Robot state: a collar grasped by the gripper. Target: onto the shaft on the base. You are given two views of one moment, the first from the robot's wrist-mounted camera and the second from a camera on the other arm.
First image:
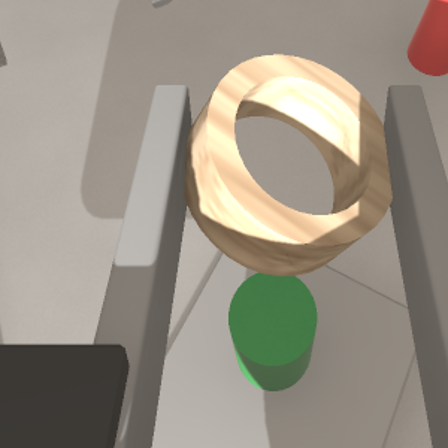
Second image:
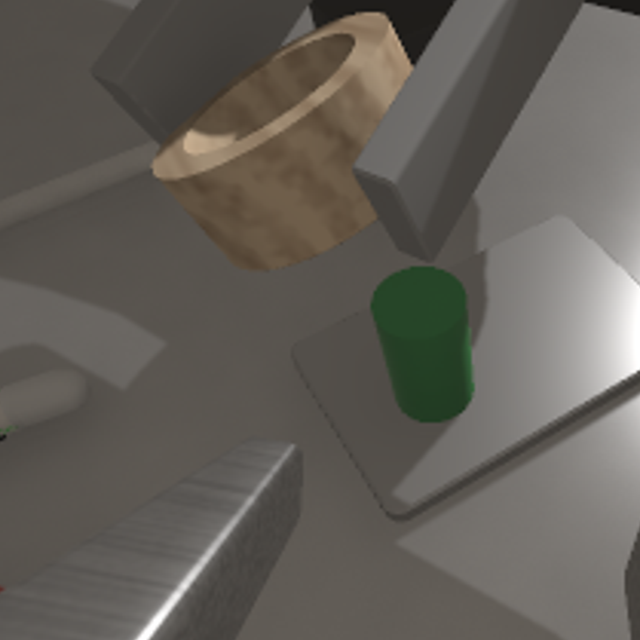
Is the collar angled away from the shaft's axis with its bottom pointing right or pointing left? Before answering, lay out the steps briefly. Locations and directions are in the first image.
Bottom at [271, 178]
10 mm back along its center line: [293, 154]
If it were straight, that would be at [271, 155]
The difference has a component of 22.0 px right
At about 5.41 px/mm, that's 22.0 / 5.41 = 4.1 mm
Its tail end leans asin(4.1 / 10) = 24° that way, so its bottom points left
=> Left
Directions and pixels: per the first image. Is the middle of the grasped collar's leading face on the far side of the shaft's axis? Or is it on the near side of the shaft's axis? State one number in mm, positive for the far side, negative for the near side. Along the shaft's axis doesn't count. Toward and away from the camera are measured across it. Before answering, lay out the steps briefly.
The first image: bottom at [271, 178], shaft at [272, 315]
The second image: bottom at [331, 186], shaft at [418, 301]
Let g be the gap along the axis, d the offset away from the first image's camera, and s the offset to the right in the first image
s ≈ 0.5 mm
In the first image it looks 24.3 mm out along the axis: 0.23 g + 0.97 d - 0.01 s = 24.3
In the second image it looks 18.8 mm out along the axis: 0.67 g - 0.58 d + 0.46 s = 18.8
Solving: g = 41.0 mm, d = 15.3 mm
=> 15.3
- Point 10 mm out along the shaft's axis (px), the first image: [272, 304]
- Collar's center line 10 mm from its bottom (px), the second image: [291, 126]
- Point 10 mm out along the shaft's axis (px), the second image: [412, 267]
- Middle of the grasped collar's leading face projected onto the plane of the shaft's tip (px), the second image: [377, 351]
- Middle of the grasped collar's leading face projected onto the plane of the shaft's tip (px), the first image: [273, 248]
